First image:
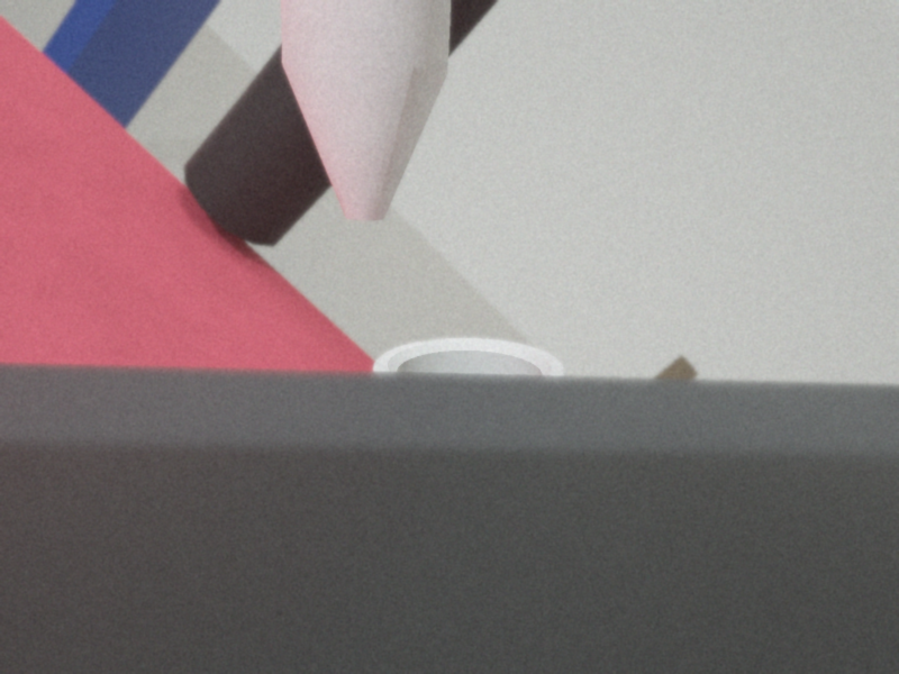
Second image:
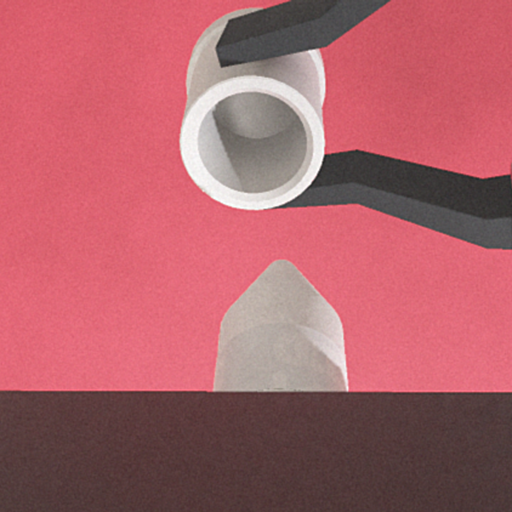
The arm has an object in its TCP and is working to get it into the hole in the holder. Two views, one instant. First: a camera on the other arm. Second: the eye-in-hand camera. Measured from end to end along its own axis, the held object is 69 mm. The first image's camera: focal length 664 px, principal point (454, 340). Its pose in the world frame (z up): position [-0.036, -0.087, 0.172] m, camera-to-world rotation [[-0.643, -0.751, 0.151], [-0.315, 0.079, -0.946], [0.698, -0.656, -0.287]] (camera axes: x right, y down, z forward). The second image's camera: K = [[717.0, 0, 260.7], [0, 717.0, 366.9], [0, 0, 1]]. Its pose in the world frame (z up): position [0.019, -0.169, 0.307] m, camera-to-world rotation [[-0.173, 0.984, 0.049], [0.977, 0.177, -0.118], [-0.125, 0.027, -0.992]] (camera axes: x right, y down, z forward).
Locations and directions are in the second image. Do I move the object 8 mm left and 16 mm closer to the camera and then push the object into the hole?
Yes. It's already straight, so go ahead.

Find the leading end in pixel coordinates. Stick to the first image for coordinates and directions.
(365, 218)

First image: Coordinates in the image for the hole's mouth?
(469, 363)

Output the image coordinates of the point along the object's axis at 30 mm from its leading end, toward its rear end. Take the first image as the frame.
(366, 19)

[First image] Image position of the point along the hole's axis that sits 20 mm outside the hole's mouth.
(472, 253)

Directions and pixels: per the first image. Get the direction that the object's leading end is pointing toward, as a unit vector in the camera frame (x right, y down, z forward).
[-0.05, 0.96, 0.29]

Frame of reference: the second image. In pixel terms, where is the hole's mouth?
(251, 148)

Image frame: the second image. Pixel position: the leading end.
(281, 271)

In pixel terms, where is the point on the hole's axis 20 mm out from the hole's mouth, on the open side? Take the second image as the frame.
(249, 193)

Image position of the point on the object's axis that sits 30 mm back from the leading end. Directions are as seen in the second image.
(280, 360)

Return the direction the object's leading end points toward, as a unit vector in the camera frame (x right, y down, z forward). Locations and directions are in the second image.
[0.03, -0.69, 0.73]

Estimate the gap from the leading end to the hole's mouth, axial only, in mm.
26 mm

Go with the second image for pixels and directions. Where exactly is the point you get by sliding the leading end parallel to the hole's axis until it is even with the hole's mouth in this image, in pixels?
(282, 208)

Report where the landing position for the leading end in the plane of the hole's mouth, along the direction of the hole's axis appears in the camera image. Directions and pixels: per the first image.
(368, 367)

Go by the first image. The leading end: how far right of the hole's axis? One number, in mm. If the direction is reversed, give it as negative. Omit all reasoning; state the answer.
-18

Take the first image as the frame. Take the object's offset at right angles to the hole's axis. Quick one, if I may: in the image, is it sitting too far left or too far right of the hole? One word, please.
left
